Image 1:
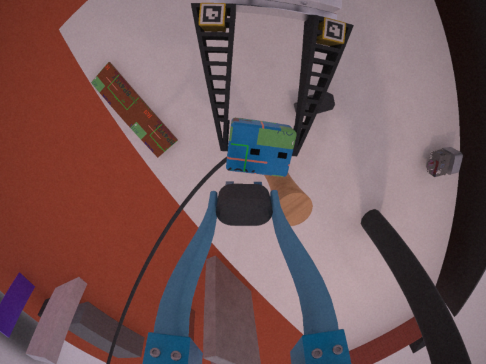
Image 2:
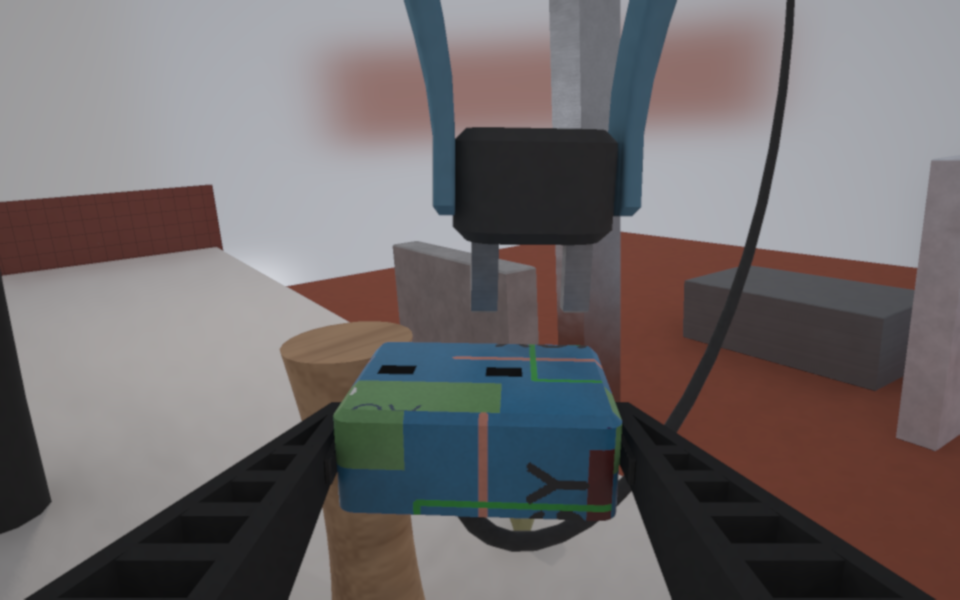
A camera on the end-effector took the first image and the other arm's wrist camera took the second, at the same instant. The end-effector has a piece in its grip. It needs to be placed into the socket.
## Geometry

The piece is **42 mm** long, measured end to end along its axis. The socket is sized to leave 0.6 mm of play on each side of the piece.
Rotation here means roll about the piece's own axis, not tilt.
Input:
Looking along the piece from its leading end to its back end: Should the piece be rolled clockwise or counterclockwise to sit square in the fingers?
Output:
clockwise
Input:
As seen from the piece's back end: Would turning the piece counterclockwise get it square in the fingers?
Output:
yes
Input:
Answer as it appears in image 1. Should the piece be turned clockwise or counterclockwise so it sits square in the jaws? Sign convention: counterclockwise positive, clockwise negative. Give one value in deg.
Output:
2
